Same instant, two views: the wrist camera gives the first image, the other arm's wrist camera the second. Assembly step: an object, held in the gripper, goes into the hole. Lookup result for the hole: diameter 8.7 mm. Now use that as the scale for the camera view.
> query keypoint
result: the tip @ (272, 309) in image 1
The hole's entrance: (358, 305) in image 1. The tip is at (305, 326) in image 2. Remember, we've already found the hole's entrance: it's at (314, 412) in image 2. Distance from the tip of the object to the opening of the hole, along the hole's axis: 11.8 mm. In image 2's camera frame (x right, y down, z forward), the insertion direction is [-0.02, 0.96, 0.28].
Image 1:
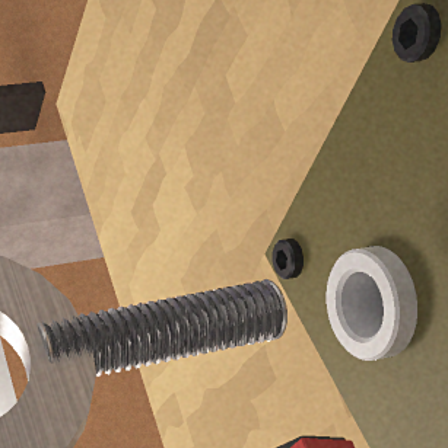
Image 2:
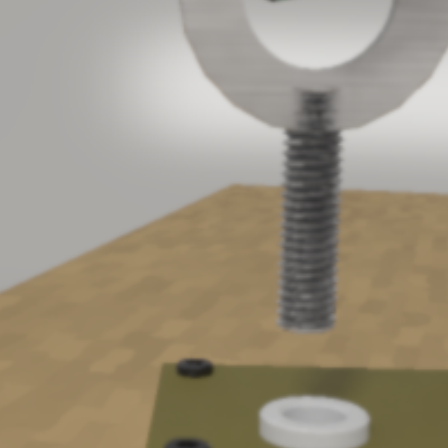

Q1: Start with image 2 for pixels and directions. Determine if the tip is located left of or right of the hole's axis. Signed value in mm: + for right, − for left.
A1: -2
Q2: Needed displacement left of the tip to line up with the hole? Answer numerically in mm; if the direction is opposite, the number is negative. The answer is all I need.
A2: -2
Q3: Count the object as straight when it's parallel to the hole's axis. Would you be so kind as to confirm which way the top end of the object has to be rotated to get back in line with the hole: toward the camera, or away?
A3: Away
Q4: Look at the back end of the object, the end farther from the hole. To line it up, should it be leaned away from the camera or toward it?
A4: Away
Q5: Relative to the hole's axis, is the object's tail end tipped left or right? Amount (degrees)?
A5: 0°
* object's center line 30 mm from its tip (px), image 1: (46, 353)
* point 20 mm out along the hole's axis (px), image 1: (219, 331)
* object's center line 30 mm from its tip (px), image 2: (315, 90)
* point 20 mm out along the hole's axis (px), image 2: (322, 265)
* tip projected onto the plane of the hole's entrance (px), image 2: (301, 411)
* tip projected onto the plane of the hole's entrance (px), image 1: (352, 294)
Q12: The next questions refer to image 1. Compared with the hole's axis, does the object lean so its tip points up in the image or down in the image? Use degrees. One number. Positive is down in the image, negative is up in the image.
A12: -1
